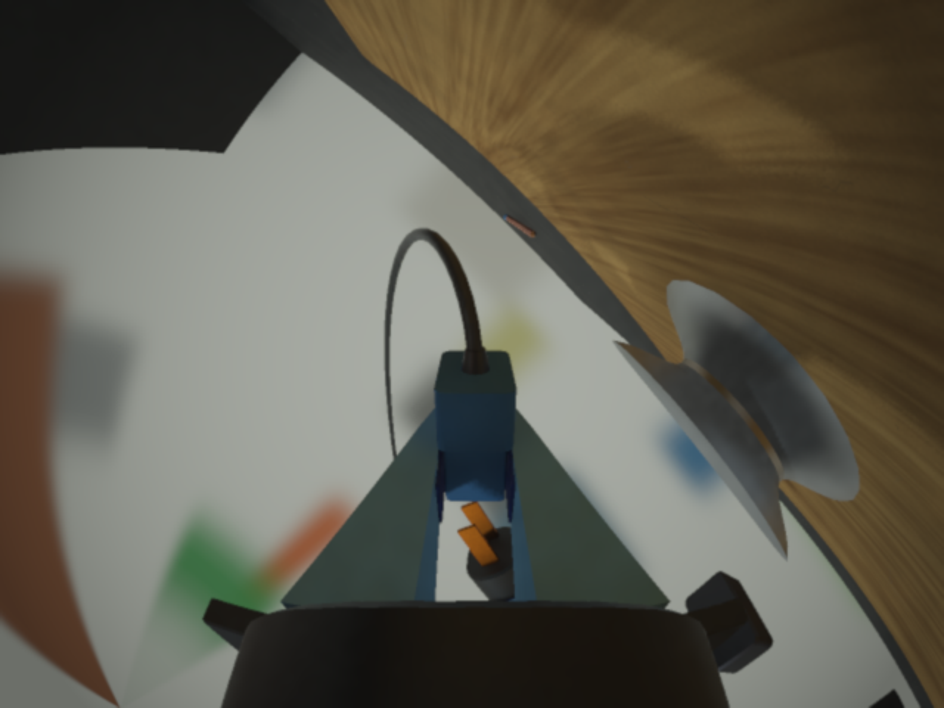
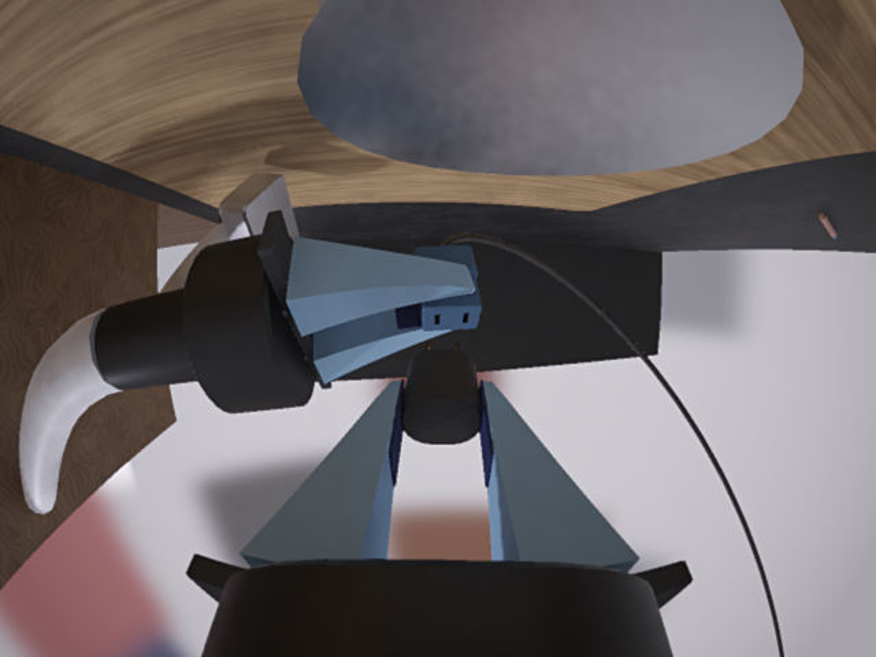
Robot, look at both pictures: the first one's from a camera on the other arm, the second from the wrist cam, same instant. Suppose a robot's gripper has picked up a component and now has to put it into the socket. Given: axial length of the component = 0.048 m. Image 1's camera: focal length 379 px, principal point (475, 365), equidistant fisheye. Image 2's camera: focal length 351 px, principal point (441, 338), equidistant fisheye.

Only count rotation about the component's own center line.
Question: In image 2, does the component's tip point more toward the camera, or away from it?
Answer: Away
